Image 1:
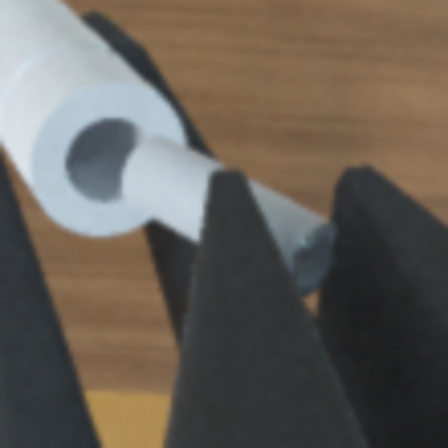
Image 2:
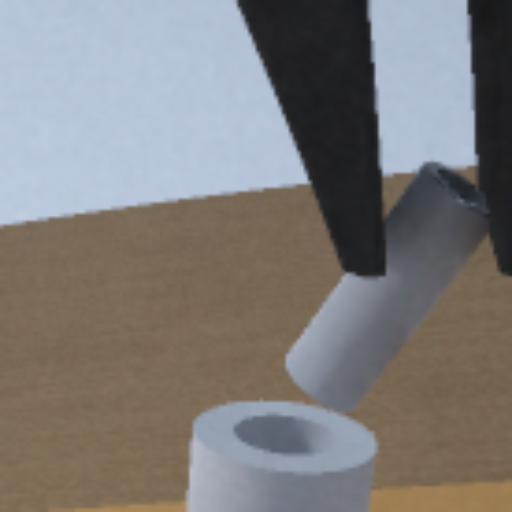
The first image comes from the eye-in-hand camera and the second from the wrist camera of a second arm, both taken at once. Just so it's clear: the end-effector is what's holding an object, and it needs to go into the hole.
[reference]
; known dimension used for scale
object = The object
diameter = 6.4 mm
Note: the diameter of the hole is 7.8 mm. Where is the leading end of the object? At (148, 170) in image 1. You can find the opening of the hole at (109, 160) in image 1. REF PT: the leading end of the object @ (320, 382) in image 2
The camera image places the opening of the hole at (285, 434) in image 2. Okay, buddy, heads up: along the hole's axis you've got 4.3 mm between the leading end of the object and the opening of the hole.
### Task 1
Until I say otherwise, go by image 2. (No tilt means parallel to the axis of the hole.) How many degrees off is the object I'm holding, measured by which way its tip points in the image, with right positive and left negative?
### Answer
-28°

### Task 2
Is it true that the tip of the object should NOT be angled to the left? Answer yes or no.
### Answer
yes

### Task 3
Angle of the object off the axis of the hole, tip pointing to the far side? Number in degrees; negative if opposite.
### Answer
7

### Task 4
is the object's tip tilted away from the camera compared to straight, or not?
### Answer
yes

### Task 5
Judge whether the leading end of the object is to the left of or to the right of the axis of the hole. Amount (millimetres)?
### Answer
right, 2.3 mm

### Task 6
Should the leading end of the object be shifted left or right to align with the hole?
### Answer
left
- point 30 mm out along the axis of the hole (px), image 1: (226, 307)
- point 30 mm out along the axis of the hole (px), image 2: (312, 31)
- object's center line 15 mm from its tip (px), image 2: (435, 226)
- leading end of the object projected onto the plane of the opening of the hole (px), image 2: (315, 435)
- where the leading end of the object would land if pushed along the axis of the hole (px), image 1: (134, 154)

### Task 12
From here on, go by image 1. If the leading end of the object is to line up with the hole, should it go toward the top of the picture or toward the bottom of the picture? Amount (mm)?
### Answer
down, 0.5 mm
